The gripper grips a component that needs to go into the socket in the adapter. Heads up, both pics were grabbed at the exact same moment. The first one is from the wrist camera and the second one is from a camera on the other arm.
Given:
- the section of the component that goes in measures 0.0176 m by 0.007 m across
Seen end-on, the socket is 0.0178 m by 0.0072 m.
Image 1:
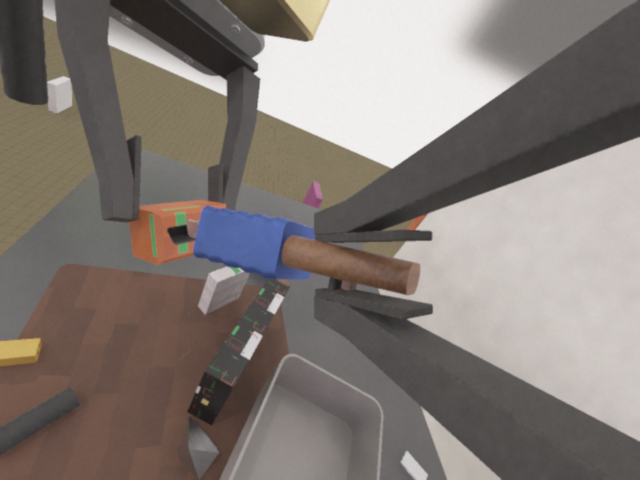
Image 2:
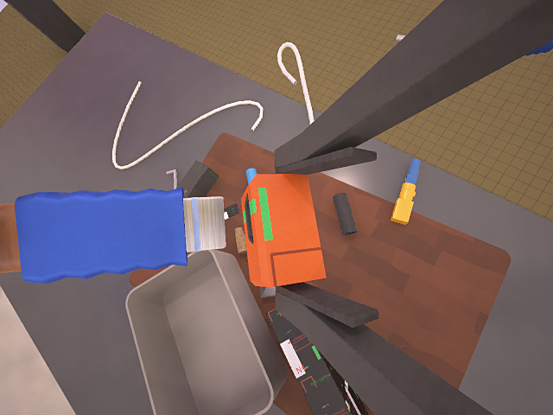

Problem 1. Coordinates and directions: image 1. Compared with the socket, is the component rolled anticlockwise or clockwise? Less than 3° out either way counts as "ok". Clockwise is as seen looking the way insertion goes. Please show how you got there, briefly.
Across its tip, its midline runs from (200, 237) to (203, 222)
Matched to the socket, that would run from (202, 237) to (201, 222)
So it's rolled about 18° clockwise
Answer: clockwise
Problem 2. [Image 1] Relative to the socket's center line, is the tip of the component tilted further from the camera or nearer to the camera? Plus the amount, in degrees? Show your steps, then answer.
Tip at (202, 230)
50 mm back along its center line: (296, 252)
If it were straight, that would be at (296, 252)
The difference has a component of 0.0 px nearer to the camera
At about 1.6 px/mm, that's 0.0 / 1.6 = 0.0 mm
Its tail end leans asin(0.0 / 50) = 0° that way
Answer: 0°
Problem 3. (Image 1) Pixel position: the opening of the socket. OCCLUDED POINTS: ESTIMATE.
(187, 233)
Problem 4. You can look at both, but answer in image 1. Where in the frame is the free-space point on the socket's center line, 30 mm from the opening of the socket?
(235, 245)
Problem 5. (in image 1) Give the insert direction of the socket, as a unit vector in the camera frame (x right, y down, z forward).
[-0.85, -0.17, 0.49]
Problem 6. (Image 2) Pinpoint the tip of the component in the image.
(223, 221)
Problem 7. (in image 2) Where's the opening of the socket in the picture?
(248, 219)
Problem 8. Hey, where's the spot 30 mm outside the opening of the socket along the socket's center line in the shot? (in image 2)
(159, 226)
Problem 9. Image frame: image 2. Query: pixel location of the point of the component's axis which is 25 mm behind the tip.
(142, 227)
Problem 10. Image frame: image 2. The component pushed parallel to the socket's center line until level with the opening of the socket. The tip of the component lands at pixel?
(250, 219)
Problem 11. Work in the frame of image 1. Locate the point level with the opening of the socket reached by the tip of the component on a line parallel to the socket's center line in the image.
(188, 227)
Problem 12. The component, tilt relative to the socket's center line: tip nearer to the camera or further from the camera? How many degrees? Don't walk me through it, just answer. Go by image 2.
0°
